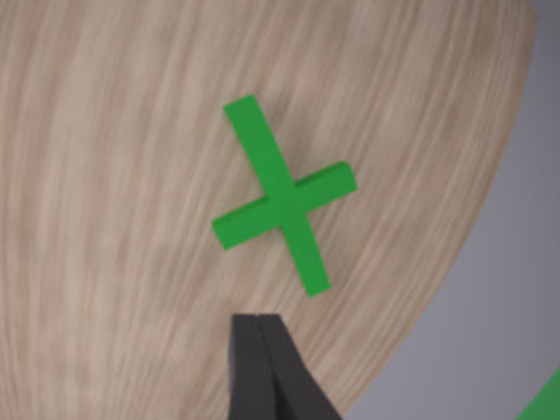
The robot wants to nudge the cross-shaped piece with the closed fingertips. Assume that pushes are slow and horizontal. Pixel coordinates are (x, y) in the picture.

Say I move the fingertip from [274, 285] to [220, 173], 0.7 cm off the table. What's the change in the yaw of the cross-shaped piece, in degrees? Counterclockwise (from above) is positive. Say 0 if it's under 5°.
-44
